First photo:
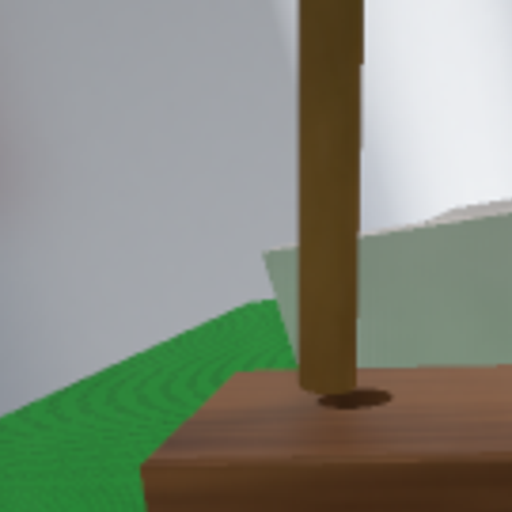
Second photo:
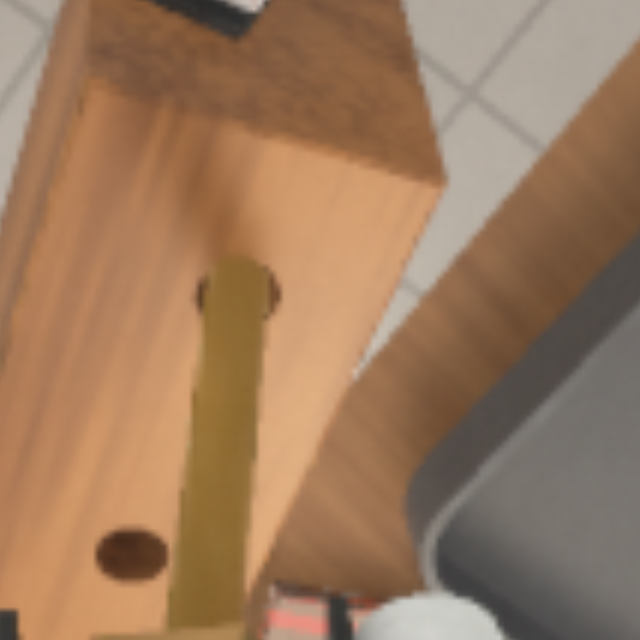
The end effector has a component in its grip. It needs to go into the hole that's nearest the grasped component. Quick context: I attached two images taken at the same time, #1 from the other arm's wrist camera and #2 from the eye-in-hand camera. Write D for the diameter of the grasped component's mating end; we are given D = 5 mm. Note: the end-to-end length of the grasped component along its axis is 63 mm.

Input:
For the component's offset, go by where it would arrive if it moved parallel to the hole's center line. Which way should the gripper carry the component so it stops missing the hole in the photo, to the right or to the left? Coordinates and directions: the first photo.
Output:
It should carry it to the right.
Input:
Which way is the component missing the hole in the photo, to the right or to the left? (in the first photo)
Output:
It's missing it to the left.
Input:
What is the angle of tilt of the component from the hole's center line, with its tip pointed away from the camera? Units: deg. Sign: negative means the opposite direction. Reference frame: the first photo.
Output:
5.2
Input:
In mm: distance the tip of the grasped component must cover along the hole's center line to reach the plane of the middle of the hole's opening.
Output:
1.5 mm
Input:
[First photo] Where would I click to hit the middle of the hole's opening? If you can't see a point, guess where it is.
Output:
(355, 398)
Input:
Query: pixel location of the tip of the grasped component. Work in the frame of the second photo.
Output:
(238, 281)
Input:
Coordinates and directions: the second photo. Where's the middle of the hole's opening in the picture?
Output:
(237, 296)
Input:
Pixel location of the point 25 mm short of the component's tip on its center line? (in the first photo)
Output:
(330, 74)
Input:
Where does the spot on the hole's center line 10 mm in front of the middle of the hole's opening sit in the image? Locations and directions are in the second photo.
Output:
(243, 372)
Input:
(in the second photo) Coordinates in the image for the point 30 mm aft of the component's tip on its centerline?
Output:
(209, 566)
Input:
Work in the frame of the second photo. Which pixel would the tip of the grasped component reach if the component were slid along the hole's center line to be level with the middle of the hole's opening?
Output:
(237, 270)
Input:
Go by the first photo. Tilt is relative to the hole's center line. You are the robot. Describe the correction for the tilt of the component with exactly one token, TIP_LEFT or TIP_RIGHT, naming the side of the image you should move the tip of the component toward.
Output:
TIP_RIGHT
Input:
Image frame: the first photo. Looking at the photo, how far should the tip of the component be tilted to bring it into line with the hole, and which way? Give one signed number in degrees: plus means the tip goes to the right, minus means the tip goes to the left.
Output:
5.7°
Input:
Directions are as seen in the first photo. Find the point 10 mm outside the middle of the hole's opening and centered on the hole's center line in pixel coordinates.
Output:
(345, 284)
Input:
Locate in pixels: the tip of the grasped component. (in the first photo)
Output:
(327, 385)
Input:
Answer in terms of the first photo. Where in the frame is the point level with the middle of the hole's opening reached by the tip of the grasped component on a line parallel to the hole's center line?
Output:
(328, 401)
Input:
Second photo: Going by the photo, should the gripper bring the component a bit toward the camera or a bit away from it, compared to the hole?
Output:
A bit away from the camera, 2.4 mm.
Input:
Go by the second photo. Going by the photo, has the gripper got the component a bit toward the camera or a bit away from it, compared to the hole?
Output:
A bit toward the camera, 2.4 mm.
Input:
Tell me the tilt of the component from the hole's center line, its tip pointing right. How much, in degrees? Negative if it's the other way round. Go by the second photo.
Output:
6.3
